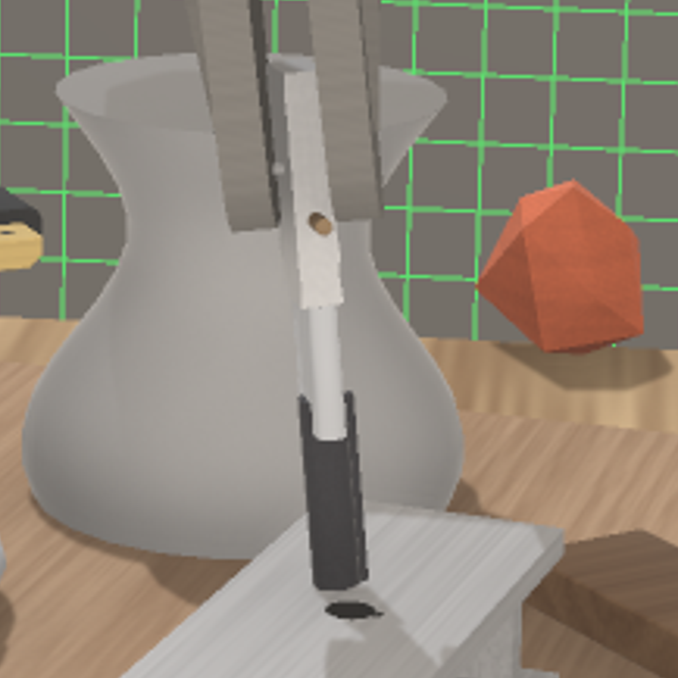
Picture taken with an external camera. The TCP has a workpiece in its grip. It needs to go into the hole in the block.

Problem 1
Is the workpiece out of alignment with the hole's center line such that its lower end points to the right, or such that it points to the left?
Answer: right
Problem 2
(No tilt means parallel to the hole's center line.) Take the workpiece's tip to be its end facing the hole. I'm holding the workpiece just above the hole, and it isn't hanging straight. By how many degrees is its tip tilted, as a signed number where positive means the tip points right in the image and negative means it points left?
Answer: 6°
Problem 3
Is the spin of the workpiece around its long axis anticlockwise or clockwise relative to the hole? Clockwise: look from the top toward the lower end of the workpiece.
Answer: anticlockwise
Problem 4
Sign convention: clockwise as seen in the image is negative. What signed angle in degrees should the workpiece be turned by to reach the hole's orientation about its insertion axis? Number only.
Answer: -33
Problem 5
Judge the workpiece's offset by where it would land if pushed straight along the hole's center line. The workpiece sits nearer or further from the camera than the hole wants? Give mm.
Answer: Further, 5.9 mm.
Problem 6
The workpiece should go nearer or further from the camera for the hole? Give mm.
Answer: Nearer, 5.9 mm.
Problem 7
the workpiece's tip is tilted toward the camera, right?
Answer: yes
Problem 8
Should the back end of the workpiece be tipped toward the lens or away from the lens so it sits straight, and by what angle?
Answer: Toward the lens, 2°
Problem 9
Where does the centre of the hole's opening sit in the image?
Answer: (350, 610)
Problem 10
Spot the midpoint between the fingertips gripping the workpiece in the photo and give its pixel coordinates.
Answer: (308, 221)
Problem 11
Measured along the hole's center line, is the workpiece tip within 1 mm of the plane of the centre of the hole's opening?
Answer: yes
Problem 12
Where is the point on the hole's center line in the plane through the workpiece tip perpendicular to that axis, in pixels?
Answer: (350, 606)
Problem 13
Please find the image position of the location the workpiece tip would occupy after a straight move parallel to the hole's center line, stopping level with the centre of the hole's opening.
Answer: (336, 587)
